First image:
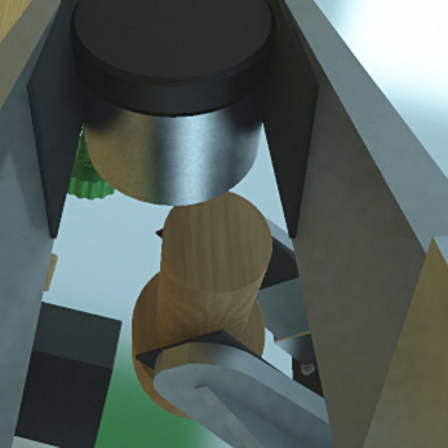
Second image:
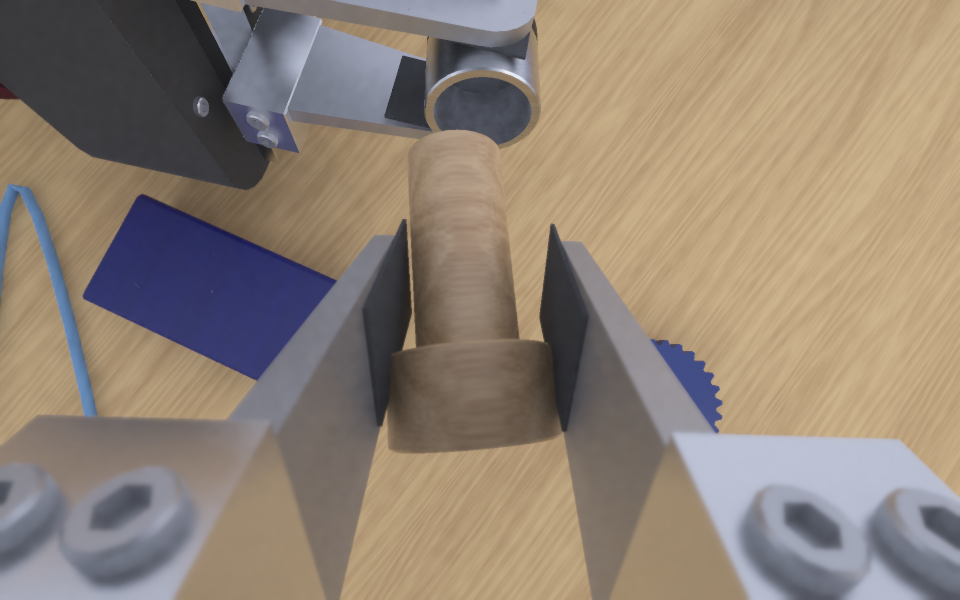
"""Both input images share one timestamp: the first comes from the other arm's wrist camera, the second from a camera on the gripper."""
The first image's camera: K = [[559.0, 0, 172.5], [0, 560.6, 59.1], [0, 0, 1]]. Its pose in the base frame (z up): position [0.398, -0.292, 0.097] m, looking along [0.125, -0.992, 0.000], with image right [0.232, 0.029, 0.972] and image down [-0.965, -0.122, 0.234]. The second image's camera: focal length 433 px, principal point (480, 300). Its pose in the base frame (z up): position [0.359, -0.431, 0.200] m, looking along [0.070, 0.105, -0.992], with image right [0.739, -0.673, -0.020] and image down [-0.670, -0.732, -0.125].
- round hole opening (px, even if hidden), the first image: (173, 135)
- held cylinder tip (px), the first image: (217, 237)
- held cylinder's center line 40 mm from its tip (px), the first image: (199, 321)
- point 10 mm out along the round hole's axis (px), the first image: (173, 173)
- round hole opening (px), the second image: (482, 115)
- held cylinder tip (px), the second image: (453, 158)
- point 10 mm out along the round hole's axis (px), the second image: (482, 150)
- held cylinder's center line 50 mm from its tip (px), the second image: (472, 397)
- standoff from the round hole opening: 19 mm
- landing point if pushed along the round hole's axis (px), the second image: (455, 87)
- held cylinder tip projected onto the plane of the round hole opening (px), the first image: (223, 169)

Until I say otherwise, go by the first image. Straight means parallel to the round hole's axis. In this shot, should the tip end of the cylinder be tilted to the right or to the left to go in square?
It should be tilted to the left.

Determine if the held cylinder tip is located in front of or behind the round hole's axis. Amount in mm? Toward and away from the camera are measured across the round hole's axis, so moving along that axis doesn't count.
in front, 7 mm

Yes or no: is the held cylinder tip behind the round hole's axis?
no

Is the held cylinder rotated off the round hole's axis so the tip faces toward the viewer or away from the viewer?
toward
